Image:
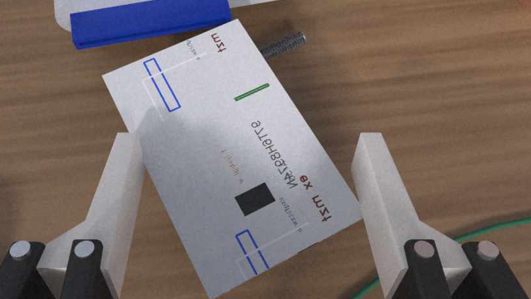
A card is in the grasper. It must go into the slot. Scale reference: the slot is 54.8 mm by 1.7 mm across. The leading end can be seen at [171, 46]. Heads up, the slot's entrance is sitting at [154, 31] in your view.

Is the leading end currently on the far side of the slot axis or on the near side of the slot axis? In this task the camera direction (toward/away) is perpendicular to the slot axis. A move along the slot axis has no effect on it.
near side

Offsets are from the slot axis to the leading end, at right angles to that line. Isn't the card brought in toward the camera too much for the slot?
Yes

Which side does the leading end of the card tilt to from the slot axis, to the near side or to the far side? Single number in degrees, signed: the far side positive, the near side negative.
1

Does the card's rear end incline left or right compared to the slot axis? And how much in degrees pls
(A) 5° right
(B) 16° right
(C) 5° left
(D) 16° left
B
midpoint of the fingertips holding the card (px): [248, 151]
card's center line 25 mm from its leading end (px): [201, 99]
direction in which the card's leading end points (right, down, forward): [-0.46, -0.82, 0.33]
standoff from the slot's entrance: 8.6 mm
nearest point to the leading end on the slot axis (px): [157, 50]
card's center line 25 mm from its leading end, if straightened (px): [183, 105]
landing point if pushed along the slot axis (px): [168, 27]
